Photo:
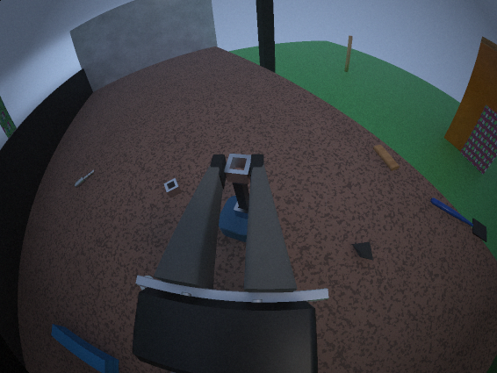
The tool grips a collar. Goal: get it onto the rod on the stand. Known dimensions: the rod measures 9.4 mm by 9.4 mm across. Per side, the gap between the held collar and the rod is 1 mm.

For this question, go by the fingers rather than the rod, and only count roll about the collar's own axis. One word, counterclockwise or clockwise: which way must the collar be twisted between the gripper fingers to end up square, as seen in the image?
counterclockwise
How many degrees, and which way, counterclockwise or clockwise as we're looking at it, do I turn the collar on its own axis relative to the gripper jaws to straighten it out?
8 degrees counterclockwise
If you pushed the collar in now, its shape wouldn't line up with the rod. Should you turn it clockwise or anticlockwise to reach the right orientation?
Turn it clockwise.
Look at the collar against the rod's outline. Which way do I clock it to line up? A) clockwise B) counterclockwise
A
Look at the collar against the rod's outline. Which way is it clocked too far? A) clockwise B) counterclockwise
B
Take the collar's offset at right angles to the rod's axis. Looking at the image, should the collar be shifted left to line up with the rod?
Yes
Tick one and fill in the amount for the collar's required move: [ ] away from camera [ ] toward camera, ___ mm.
Away from camera, 4 mm
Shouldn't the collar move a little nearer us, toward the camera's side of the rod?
No
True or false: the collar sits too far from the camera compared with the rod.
False
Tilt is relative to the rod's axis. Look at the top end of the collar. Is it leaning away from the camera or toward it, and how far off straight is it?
Toward the camera, 7 degrees
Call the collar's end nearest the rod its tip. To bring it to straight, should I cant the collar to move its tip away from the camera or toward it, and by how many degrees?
Tip toward the camera, 7°
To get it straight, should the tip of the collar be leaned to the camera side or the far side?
Lean it 7° to the camera side.
